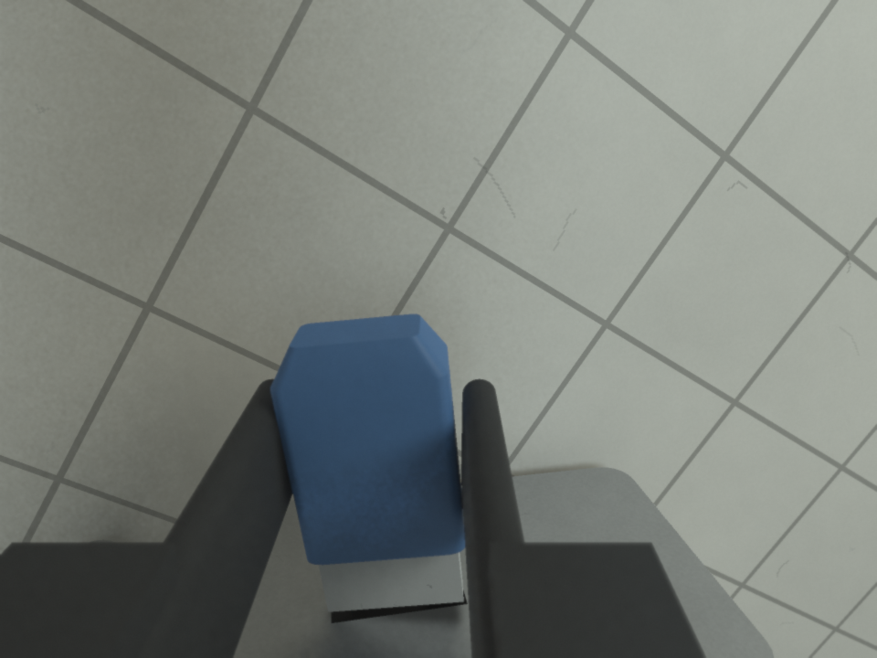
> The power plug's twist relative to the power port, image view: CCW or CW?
CW
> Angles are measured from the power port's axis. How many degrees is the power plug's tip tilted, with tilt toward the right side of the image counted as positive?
6°
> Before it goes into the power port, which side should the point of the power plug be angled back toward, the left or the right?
It should be angled back toward the left.
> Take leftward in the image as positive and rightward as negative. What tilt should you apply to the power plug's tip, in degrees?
6°
